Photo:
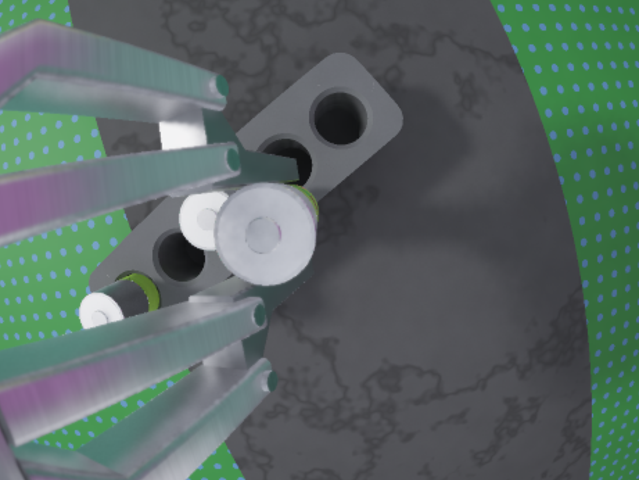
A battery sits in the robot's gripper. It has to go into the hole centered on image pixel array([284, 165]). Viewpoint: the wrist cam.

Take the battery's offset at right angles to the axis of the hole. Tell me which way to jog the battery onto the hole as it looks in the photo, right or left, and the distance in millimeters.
Left, 3.1 millimeters
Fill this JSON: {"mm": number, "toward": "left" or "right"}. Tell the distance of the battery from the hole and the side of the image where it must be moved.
{"mm": 3.1, "toward": "left"}
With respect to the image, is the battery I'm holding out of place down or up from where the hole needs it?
down
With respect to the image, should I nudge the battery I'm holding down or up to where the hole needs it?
up
